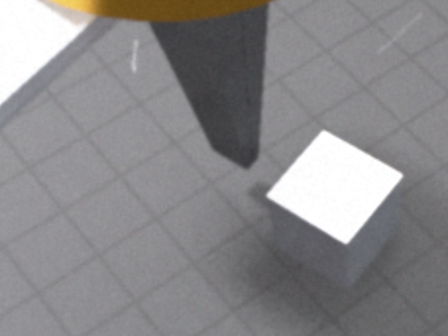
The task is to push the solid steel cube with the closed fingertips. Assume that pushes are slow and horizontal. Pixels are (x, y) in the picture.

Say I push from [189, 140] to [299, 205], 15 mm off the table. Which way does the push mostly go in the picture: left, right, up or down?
right

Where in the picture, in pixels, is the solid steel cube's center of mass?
[336, 211]

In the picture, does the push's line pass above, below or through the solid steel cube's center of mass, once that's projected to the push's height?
Below it

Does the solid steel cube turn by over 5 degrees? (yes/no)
yes
